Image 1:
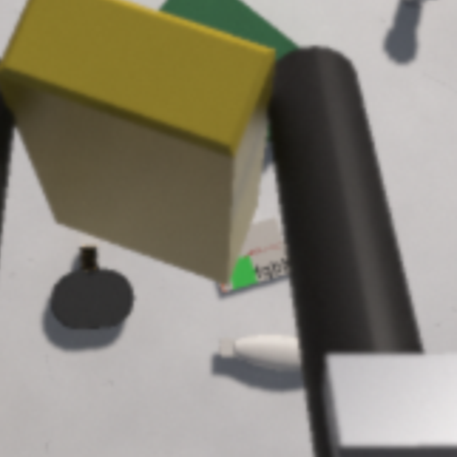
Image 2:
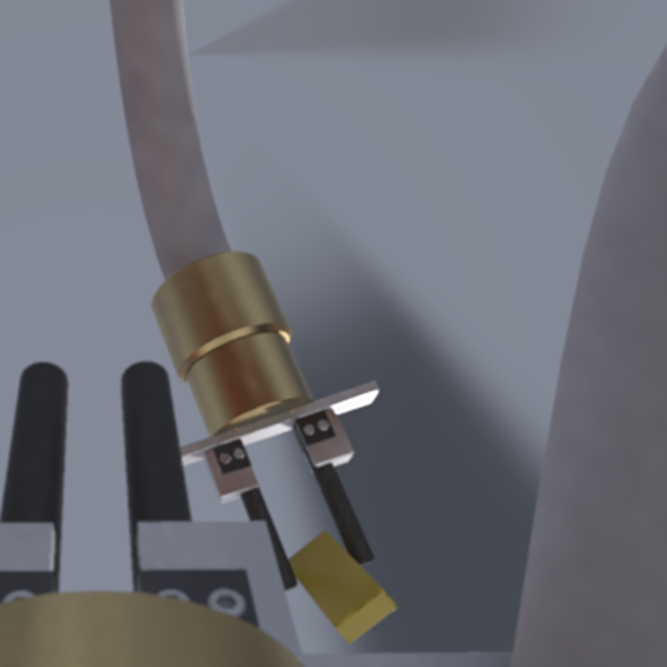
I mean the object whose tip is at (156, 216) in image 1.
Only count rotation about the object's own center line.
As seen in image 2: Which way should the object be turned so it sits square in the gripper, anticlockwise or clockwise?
Clockwise

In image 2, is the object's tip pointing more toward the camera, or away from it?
Toward
